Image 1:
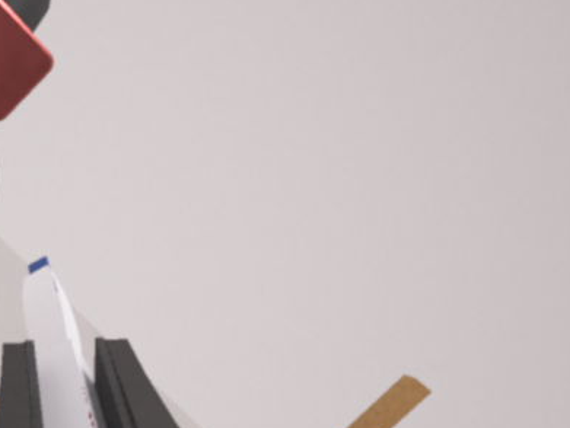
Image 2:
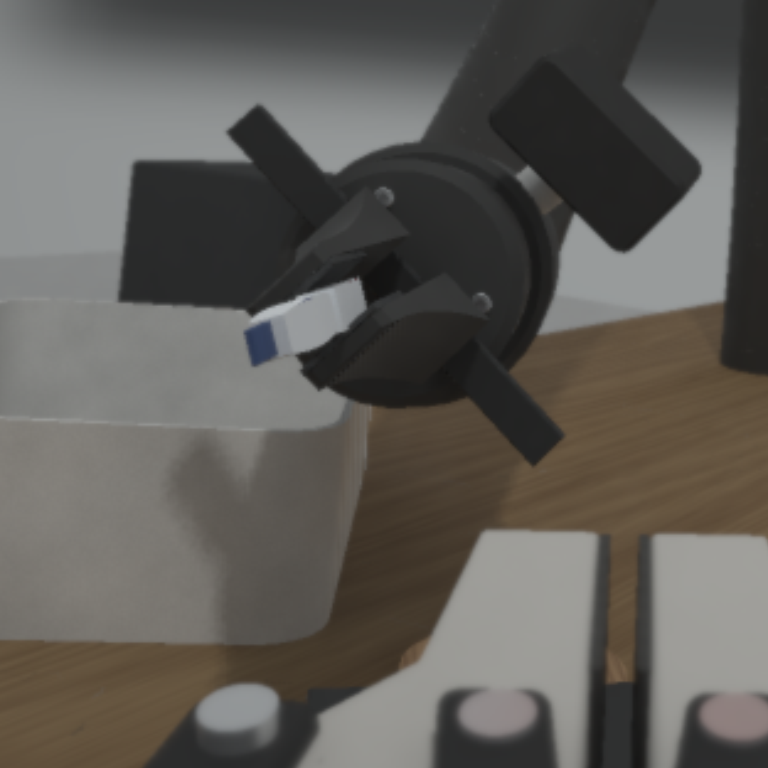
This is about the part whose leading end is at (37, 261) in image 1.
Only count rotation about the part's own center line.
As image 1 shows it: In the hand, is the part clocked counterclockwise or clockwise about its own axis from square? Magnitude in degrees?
28° counterclockwise
